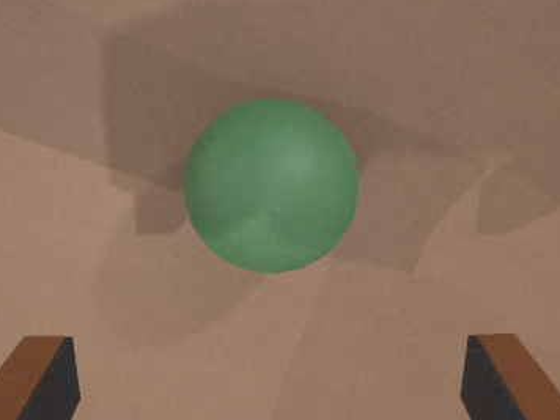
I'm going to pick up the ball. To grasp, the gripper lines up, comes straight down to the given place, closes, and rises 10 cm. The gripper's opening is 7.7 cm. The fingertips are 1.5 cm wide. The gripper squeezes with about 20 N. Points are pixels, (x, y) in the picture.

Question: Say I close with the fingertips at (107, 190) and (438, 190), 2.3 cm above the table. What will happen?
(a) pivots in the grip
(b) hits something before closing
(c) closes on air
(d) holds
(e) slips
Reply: d
